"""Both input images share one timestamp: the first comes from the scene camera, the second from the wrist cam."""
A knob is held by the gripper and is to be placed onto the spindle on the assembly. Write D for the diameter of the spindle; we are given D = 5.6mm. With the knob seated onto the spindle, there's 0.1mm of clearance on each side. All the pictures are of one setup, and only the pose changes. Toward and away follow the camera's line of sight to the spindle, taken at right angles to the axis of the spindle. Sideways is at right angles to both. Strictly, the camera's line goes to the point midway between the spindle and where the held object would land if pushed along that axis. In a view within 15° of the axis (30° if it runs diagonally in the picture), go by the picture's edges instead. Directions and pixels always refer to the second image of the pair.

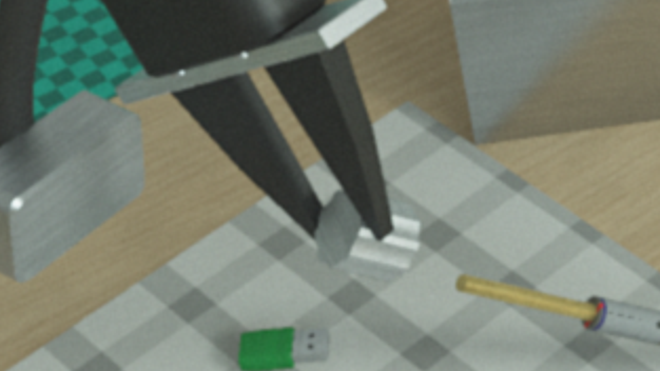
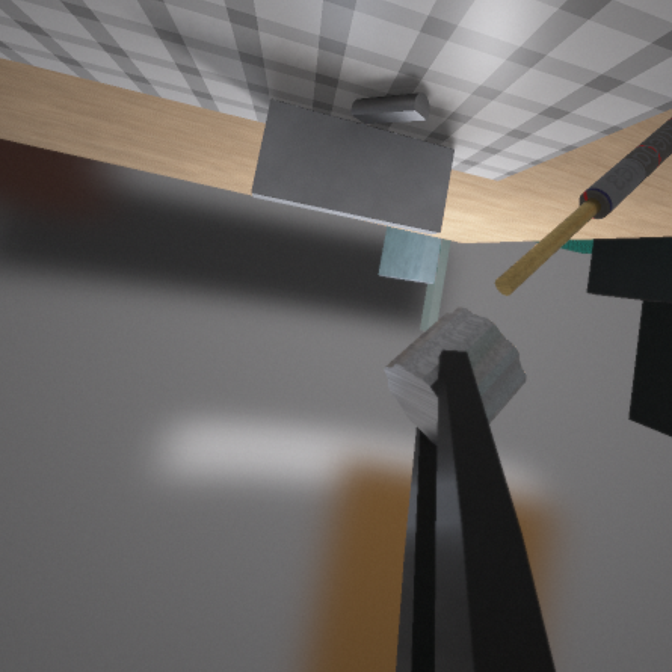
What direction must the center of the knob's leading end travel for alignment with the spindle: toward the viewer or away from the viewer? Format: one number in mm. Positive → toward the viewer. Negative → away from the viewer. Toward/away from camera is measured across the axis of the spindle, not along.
-6.2

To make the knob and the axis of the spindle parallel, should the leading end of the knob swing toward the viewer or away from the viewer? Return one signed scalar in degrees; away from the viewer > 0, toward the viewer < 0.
-0.1

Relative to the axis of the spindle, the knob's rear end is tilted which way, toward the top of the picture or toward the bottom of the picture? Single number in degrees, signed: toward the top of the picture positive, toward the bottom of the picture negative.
-0.6

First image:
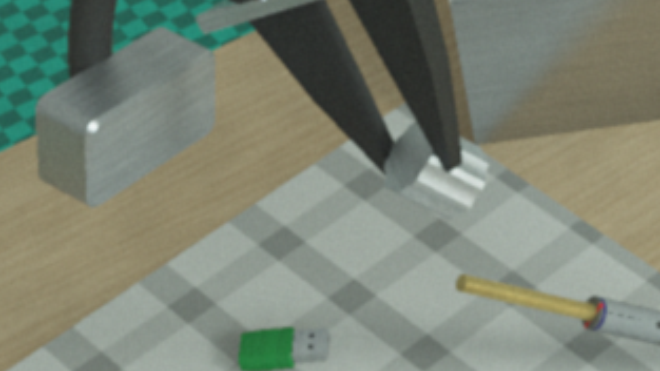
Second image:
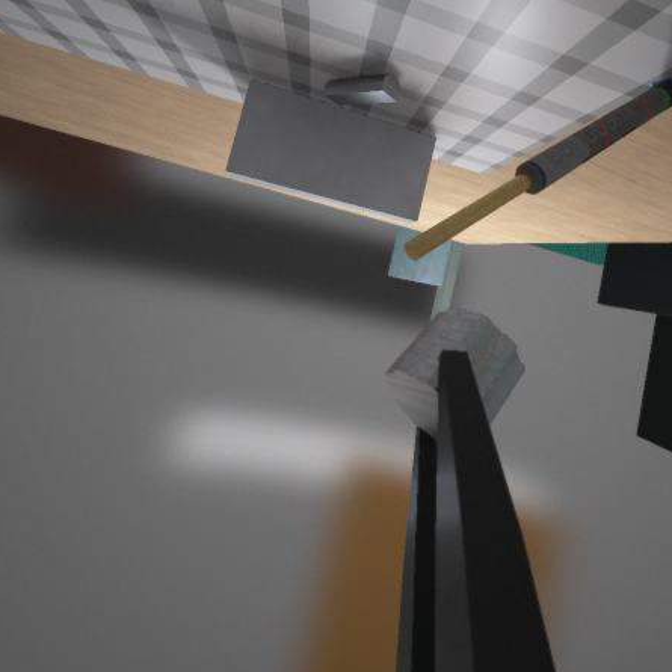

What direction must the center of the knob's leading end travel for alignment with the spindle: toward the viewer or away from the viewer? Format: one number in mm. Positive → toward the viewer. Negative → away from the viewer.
-8.6

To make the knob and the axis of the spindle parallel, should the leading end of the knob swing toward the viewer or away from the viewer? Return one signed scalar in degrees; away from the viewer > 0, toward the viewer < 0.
-3.4

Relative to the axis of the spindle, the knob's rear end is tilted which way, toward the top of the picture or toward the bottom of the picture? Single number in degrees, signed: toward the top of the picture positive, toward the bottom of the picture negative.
-10.4

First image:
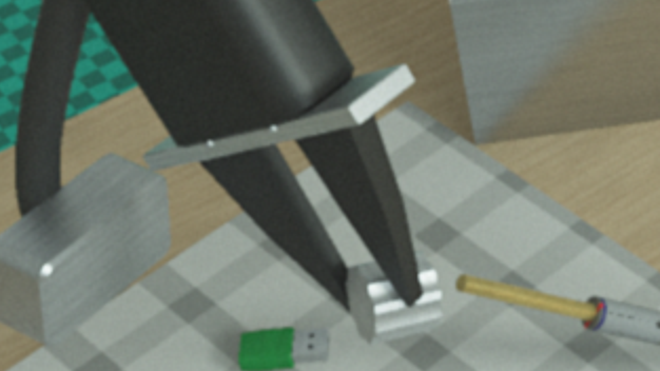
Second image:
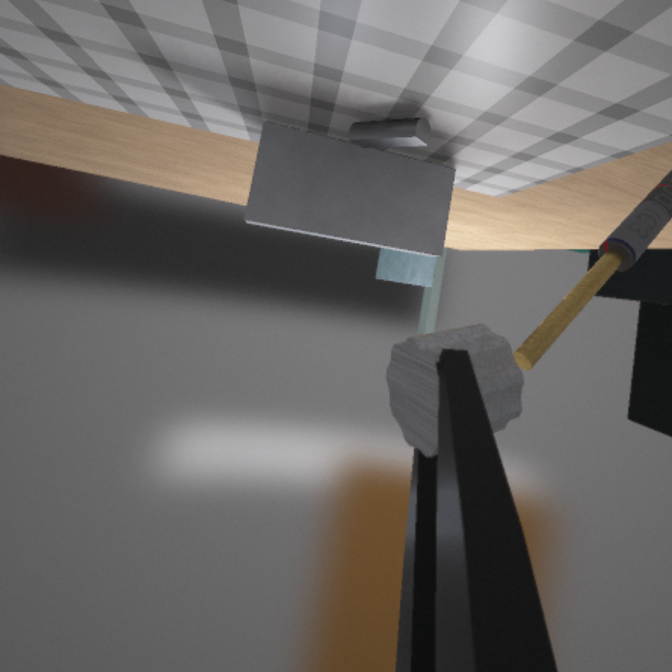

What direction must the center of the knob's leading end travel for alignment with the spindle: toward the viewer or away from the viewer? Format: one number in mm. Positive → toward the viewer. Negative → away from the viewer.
-2.0

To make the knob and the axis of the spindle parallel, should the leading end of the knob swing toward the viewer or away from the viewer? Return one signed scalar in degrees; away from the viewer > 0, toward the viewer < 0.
-16.7

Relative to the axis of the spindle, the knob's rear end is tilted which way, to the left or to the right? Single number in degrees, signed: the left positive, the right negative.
22.3

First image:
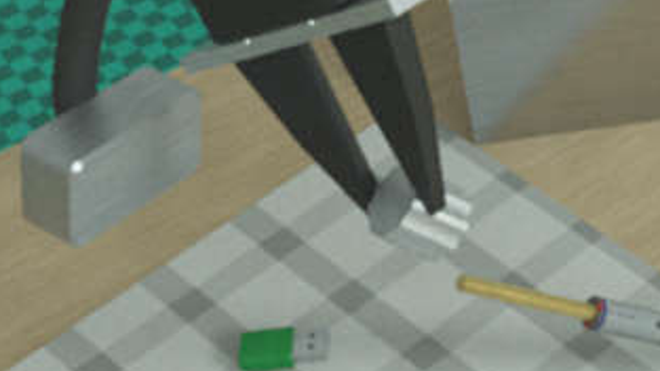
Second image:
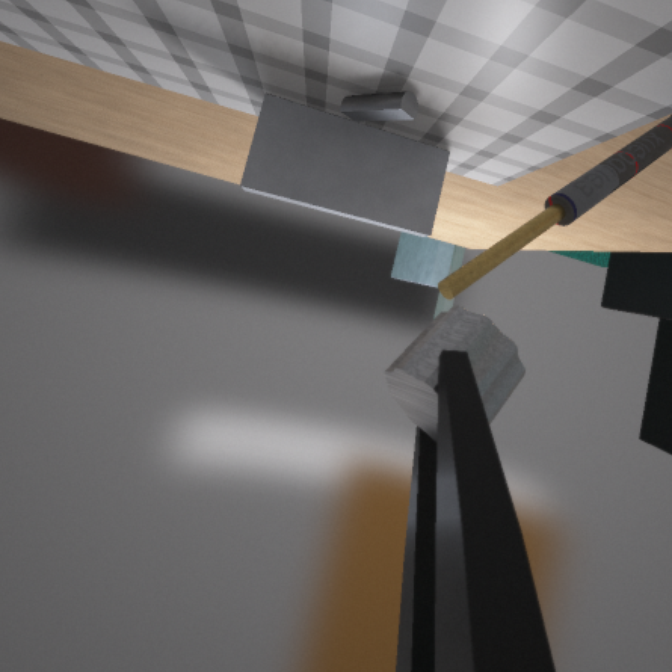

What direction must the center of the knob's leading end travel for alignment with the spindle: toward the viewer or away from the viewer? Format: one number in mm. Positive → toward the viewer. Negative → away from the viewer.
-7.3

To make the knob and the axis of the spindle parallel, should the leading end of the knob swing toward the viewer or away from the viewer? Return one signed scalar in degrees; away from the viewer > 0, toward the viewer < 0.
-2.1

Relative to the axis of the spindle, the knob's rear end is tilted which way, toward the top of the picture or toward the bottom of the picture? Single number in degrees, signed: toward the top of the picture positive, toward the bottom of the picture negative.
-9.0

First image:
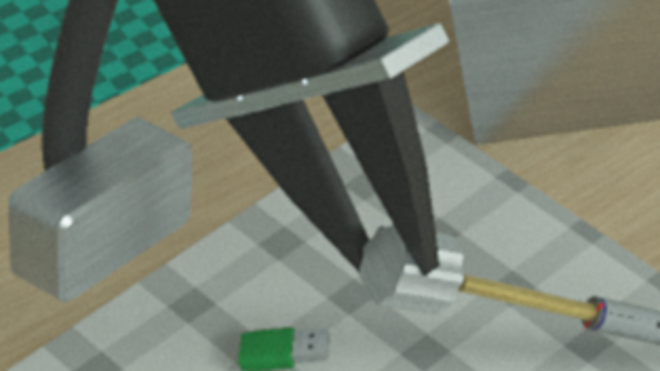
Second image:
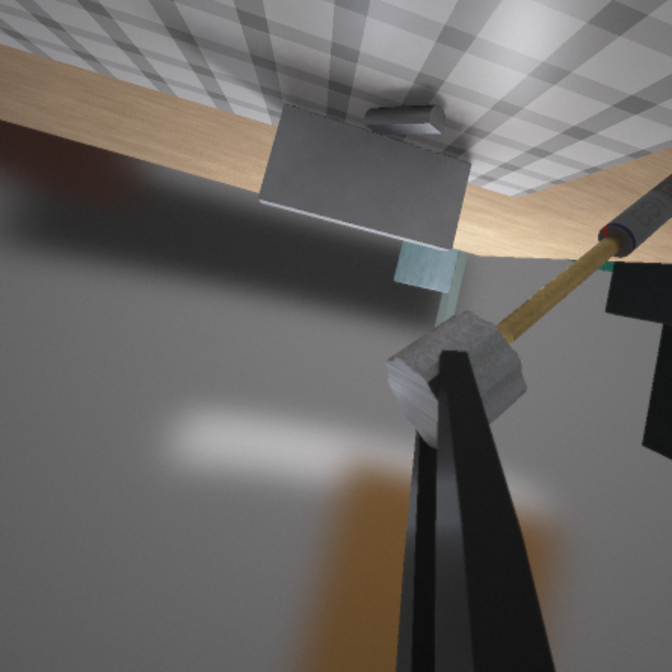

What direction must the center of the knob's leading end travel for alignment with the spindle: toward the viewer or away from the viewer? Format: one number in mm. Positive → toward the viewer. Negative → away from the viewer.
-0.2

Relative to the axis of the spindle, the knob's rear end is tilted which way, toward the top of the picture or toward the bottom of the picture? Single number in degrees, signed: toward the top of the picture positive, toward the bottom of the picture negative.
2.3
